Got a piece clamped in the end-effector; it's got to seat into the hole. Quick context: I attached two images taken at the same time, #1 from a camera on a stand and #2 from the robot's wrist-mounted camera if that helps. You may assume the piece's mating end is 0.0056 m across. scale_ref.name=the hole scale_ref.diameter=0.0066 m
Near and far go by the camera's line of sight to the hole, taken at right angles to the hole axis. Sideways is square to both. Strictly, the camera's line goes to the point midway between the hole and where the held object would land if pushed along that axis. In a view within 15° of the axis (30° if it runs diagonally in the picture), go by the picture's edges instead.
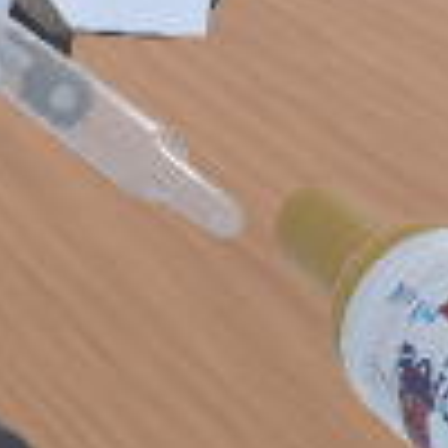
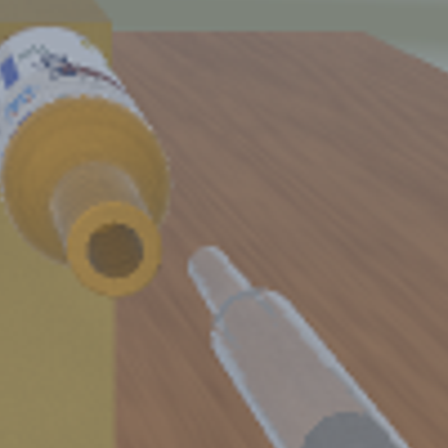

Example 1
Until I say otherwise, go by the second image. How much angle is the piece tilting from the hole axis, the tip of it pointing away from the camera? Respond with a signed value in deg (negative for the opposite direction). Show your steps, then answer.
If it were straight, the piece would be seen about 18° from end-on
It's seen about 21° from end-on
Its back end leans 21 - 18 = 3° farther from the camera, so its tip points closer to the camera
Final answer: -3
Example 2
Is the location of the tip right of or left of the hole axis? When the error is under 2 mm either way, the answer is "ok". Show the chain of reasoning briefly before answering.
Tip at (207, 265), hole at (115, 250)
Gap along the axis ≈ 3.1 mm
Pushed straight in, it lands at (203, 258)
Its miss has a component of 74.9 px right
Scale that way ≈ 8.56 px/mm
Offset = 74.9 / 8.56 = 8.8 mm
Final answer: right
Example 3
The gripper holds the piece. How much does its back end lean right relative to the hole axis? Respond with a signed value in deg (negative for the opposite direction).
+2
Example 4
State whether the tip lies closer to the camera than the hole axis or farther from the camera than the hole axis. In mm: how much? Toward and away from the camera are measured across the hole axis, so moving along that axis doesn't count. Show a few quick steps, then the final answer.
The second image: tip at (207, 265), hole at (115, 250)
The first image: tip at (226, 220), hole at (315, 226)
Let g be the gap along the axis, d the offset away from the second image's camera, and s the offset to the right in the second image
s ≈ 8.7 mm
In the second image it looks 5.4 mm out along the axis: 0.29 g + 0.95 d - 0.07 s = 5.4
In the first image it looks 8.6 mm out along the axis: 0.5 g - 0.09 d + 0.86 s = 8.6
Solving: g = 3.2 mm, d = 5.3 mm
Final answer: 5.3 mm farther
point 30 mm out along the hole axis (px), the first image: (225, 152)
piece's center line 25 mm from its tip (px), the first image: (146, 160)
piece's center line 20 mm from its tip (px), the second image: (250, 324)
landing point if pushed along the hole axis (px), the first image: (236, 228)
